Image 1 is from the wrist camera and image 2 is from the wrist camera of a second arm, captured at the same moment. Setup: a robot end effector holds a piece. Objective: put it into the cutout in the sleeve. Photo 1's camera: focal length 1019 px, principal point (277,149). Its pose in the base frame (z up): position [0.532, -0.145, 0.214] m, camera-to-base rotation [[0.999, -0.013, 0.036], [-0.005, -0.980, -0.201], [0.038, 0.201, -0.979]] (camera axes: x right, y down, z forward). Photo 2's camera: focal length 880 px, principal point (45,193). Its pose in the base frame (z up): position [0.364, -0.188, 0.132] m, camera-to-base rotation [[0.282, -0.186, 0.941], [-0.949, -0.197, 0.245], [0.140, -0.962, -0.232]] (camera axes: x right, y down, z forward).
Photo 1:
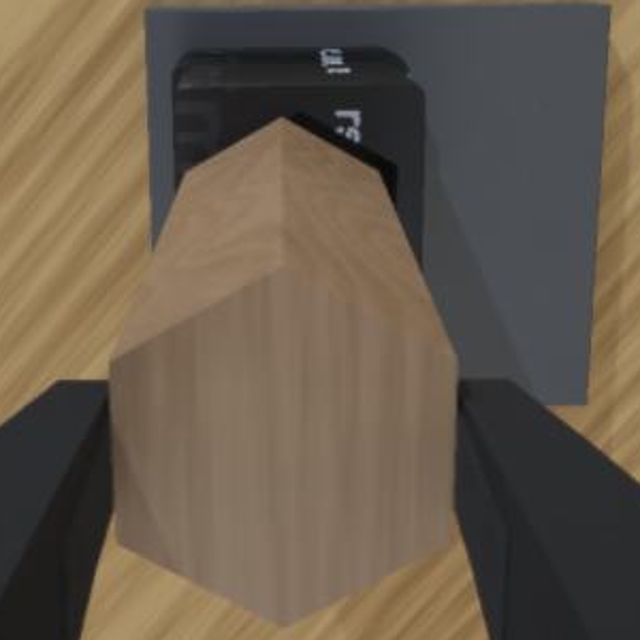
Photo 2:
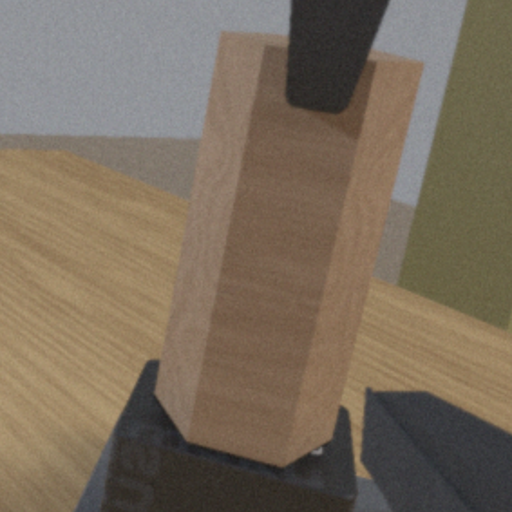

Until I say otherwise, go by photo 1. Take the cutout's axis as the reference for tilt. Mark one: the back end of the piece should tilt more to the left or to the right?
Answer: right
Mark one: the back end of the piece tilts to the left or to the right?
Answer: left
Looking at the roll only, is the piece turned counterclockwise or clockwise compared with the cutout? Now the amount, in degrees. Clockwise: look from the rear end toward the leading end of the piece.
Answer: 0°
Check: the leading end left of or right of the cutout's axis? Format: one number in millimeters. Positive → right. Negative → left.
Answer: -3.1
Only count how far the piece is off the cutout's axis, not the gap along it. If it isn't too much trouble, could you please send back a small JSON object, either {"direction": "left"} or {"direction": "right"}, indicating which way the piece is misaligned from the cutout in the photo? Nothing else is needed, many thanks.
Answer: {"direction": "left"}
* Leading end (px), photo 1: (282,225)
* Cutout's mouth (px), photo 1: (300,221)
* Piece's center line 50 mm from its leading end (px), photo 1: (282,342)
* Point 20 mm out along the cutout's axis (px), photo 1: (308,257)
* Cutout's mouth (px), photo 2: (239,418)
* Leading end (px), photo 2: (240,415)
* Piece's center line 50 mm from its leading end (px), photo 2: (290,185)
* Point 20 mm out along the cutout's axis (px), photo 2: (258,330)
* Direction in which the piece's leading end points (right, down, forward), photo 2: [-0.13, 0.95, 0.27]
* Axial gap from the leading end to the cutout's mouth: 2.1 mm
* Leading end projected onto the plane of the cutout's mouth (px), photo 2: (238,424)
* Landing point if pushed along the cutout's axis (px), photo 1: (281,222)
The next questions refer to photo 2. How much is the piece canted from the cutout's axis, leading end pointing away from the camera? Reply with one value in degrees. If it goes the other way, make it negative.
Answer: 2
